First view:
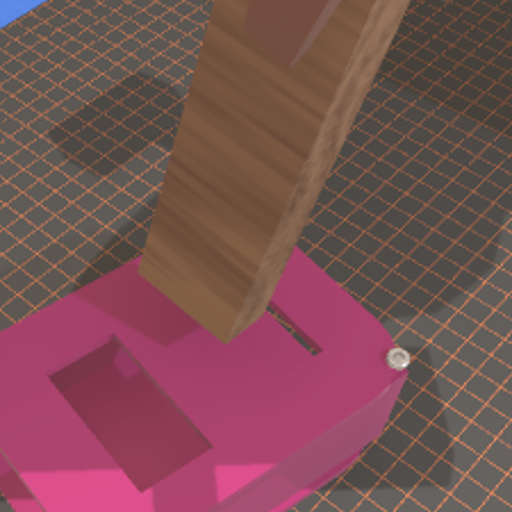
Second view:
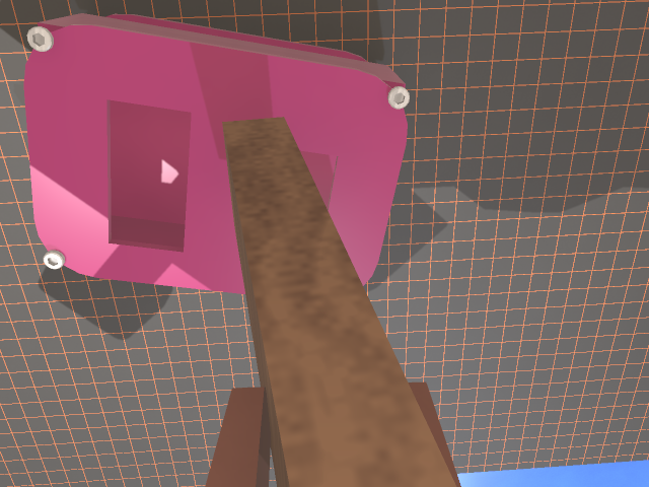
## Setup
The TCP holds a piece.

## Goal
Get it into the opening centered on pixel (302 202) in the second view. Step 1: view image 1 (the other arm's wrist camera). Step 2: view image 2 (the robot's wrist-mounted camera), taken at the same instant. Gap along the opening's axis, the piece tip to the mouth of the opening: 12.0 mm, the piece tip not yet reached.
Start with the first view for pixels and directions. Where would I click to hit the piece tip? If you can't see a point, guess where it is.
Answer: (198,297)
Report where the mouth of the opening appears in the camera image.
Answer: (262,326)
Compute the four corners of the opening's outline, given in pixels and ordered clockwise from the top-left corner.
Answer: (203,303), (248,277), (323,350), (277,379)
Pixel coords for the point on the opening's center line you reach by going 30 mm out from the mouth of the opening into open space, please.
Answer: (276,254)
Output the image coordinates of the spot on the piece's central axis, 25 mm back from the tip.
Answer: (223,231)
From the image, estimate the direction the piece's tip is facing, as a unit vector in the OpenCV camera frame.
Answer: [-0.17, 0.58, 0.79]
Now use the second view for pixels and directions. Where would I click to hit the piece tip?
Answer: (257,173)
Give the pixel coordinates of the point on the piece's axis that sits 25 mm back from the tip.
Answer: (269,216)
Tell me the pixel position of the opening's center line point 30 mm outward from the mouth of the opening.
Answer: (304,245)
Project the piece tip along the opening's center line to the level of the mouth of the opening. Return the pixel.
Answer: (260,159)
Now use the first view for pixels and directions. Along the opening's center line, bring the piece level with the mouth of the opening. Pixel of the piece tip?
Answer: (195,323)
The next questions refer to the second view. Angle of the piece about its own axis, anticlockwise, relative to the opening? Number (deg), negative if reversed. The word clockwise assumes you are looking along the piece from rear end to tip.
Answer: 11
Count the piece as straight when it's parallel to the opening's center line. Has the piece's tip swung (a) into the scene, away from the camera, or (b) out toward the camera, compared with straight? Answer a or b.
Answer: b
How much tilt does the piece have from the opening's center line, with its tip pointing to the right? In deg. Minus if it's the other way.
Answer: -10
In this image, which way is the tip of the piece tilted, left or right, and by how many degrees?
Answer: Left, 10 degrees
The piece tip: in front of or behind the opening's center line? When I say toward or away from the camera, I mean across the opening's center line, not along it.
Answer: in front
